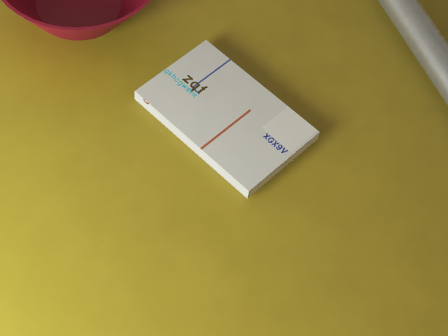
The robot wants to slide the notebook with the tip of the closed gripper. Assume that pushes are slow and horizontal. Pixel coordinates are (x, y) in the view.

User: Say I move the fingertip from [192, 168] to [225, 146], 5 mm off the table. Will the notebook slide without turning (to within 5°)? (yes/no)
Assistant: no
